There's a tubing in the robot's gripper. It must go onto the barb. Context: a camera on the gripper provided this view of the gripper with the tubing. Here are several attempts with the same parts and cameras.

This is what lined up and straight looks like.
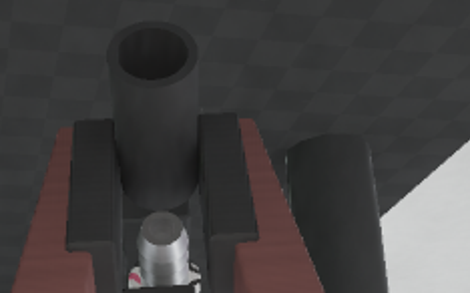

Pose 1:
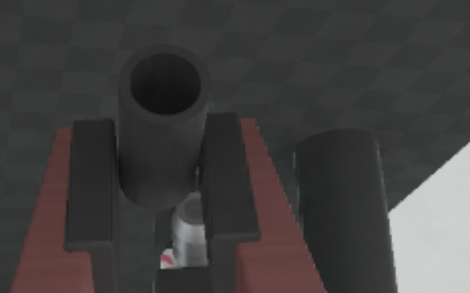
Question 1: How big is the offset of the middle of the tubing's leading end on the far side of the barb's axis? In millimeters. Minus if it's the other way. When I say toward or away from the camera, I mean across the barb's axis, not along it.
-1.9
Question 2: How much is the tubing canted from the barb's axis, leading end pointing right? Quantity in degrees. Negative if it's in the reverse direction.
-4
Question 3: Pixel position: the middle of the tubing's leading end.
(156, 176)
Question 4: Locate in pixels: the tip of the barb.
(196, 208)
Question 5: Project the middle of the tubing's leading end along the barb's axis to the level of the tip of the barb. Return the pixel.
(159, 219)

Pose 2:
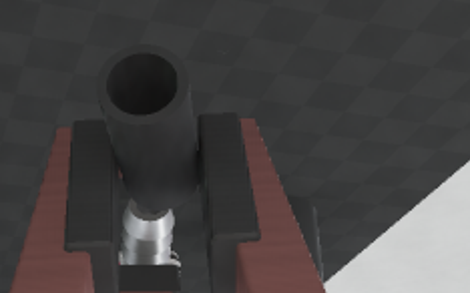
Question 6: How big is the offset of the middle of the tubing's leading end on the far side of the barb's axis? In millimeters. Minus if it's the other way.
-3.6
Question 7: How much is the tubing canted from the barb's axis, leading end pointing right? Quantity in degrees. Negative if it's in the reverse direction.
+7
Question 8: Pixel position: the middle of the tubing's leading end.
(161, 176)
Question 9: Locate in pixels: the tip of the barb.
(149, 205)
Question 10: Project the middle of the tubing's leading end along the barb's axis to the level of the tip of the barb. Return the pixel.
(157, 222)

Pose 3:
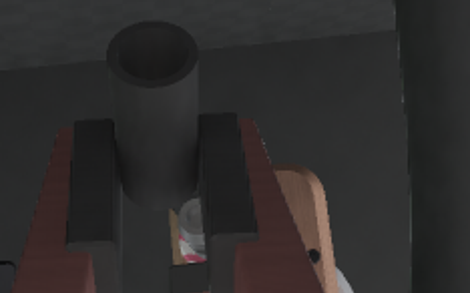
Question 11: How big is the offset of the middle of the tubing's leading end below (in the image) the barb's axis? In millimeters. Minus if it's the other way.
+0.3
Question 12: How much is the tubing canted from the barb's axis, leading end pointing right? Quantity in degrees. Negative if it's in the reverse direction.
-9
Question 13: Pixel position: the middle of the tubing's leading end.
(159, 179)
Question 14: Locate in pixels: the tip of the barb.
(197, 216)
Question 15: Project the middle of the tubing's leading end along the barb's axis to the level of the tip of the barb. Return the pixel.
(186, 218)

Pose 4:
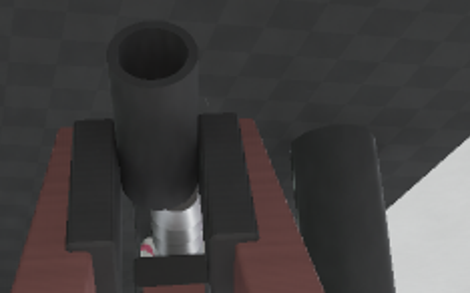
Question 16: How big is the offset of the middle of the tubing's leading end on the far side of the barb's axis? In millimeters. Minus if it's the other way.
-1.0
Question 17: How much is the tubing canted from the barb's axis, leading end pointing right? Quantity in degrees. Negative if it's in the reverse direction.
0
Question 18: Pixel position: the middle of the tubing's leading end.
(159, 179)
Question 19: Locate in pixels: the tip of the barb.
(176, 194)
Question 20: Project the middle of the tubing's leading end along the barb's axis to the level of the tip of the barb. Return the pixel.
(160, 200)

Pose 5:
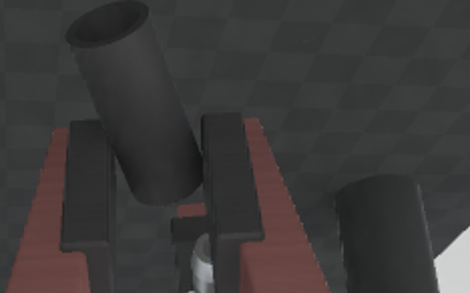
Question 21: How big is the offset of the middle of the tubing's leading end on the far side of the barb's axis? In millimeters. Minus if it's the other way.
+2.1
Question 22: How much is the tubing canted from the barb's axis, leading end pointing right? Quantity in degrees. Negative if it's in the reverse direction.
+12
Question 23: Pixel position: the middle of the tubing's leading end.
(169, 181)
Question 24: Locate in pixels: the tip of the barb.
(215, 247)
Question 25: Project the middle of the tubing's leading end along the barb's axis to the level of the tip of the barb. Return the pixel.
(177, 241)

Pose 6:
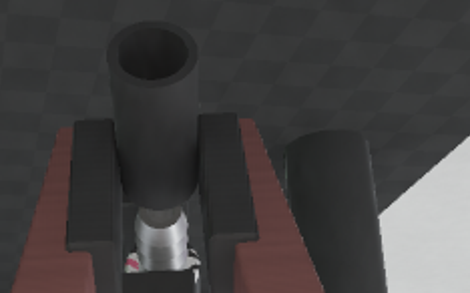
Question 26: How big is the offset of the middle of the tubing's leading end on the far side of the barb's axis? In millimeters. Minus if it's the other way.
0.0
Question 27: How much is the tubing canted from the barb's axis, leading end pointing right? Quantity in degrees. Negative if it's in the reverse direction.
0
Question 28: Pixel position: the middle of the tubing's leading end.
(159, 179)
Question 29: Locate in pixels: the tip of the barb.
(160, 211)
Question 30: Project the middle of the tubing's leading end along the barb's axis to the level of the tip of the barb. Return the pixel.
(160, 211)

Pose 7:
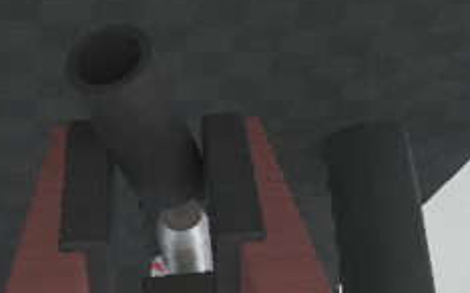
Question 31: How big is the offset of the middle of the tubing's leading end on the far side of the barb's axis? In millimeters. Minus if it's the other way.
+0.9
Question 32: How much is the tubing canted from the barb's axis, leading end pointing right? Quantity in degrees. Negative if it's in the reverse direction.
+12
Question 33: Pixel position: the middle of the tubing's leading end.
(169, 178)
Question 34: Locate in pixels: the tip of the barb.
(181, 213)
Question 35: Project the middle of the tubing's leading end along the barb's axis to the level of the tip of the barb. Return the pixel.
(174, 210)
